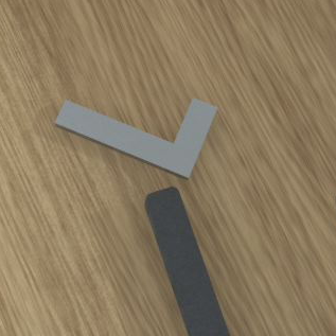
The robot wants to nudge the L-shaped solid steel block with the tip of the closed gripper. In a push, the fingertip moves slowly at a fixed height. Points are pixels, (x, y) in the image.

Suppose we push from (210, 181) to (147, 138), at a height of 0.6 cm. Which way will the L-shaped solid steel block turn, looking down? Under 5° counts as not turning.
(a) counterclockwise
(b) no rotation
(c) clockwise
b
